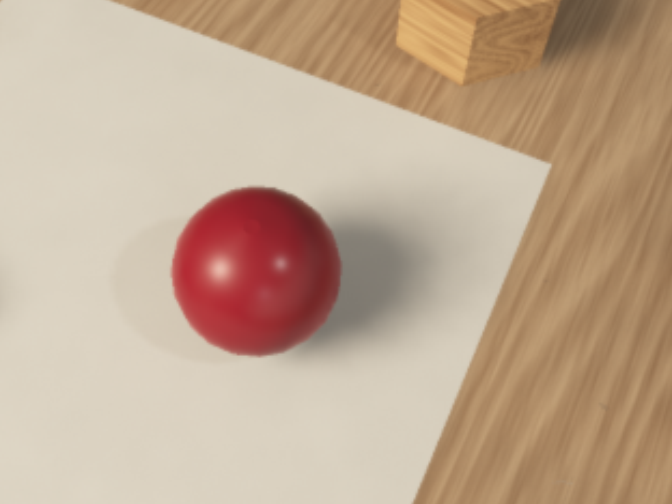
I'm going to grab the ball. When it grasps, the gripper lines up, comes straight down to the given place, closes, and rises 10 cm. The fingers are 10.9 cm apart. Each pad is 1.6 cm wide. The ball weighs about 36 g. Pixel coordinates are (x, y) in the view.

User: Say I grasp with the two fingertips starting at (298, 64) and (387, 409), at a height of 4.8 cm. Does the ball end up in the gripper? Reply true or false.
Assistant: false
